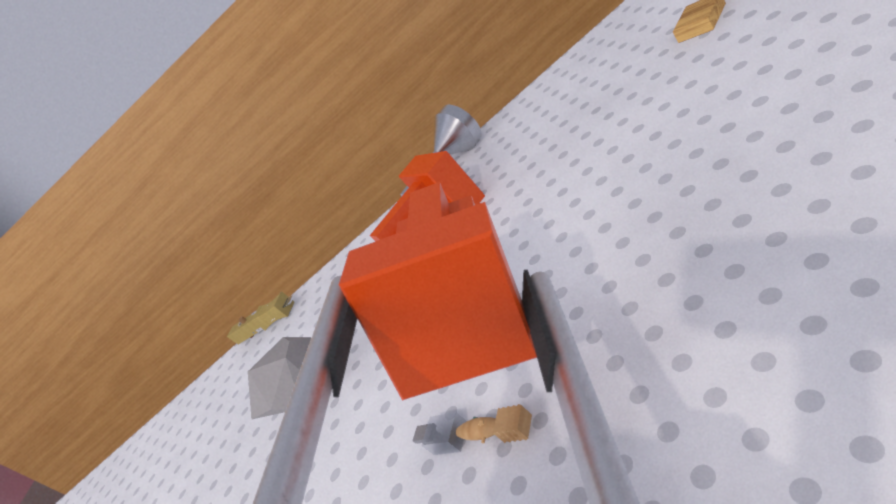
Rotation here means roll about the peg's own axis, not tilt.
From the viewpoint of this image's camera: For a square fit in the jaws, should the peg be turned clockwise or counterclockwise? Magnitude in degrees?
20° clockwise
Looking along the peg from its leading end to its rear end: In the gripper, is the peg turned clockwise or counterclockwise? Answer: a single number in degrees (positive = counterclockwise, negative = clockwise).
-20
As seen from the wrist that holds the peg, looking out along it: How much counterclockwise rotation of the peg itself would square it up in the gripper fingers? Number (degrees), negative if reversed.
-20
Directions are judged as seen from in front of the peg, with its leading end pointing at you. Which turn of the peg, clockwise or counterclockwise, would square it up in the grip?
counterclockwise
